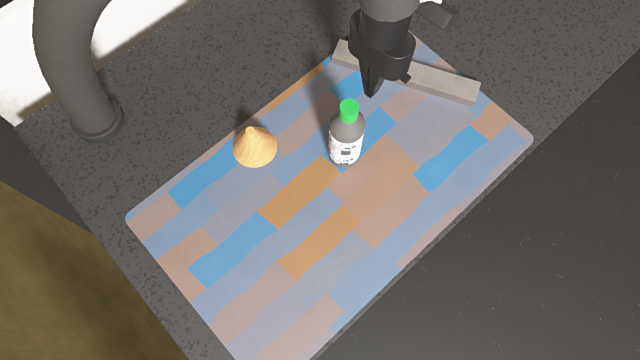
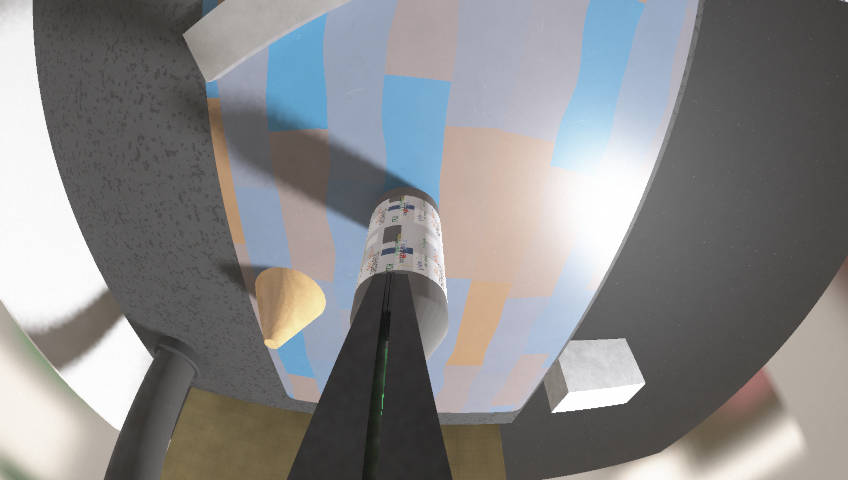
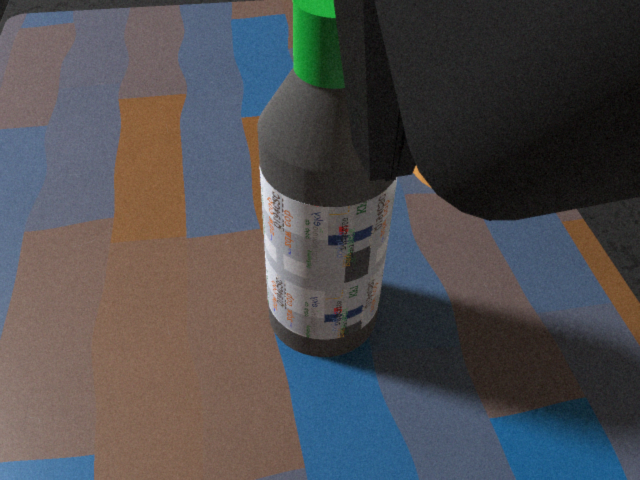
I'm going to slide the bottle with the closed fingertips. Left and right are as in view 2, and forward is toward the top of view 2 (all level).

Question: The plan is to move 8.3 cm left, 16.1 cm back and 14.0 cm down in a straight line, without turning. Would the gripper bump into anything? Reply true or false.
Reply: true
